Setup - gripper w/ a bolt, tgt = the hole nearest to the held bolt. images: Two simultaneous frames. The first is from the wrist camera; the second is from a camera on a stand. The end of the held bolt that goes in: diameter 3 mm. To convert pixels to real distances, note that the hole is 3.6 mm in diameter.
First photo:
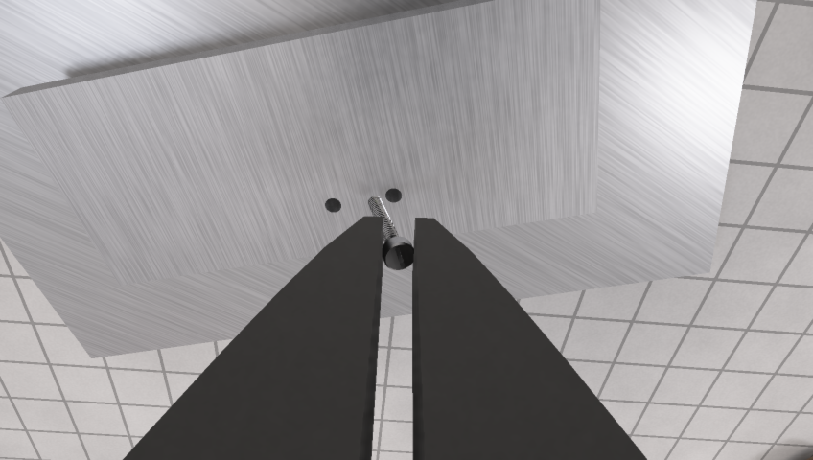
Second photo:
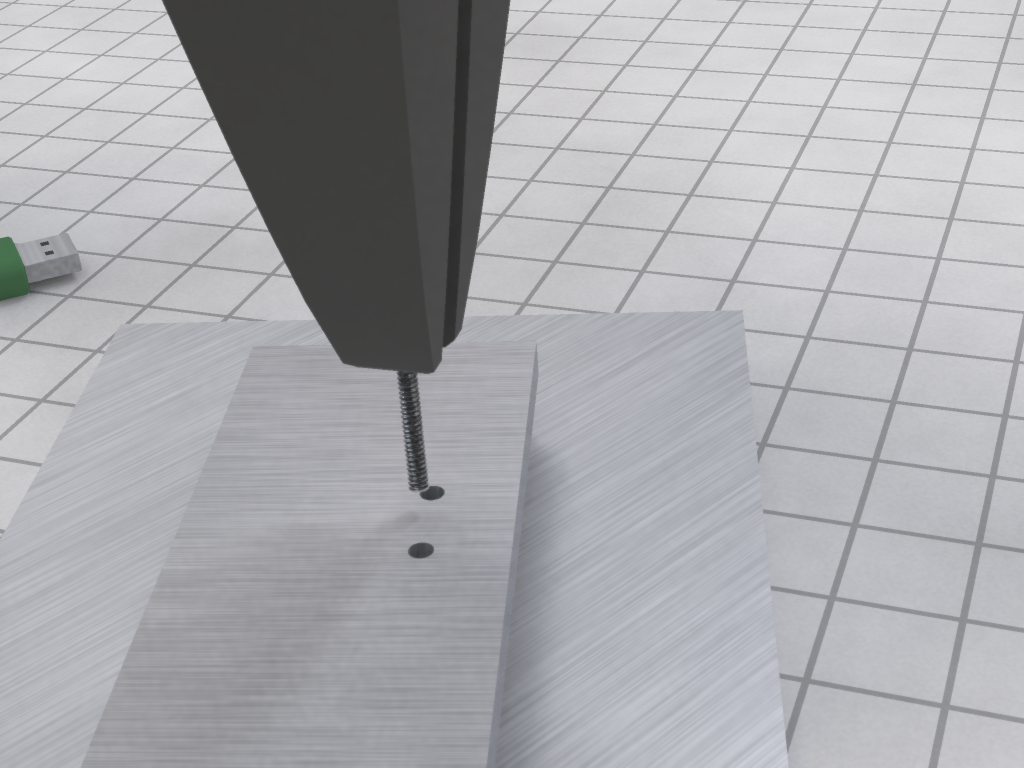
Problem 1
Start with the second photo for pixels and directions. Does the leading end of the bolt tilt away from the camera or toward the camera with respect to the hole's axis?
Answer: Toward

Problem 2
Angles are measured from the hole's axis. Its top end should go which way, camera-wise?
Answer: Toward the camera.

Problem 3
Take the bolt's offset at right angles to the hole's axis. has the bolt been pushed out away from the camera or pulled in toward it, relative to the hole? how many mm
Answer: pulled in toward the camera, 3.6 mm

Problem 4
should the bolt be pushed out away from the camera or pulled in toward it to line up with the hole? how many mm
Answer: pushed out away from the camera, 3.6 mm
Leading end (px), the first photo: (374,201)
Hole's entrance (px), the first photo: (393,195)
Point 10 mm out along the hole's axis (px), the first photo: (392,219)
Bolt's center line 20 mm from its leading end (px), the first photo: (395,247)
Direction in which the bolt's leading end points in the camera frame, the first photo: [-0.25, -0.46, 0.85]
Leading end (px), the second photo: (419,489)
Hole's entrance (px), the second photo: (432,493)
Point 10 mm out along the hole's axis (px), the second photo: (425,434)
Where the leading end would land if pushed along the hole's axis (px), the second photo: (421,508)
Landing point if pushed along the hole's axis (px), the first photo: (375,193)
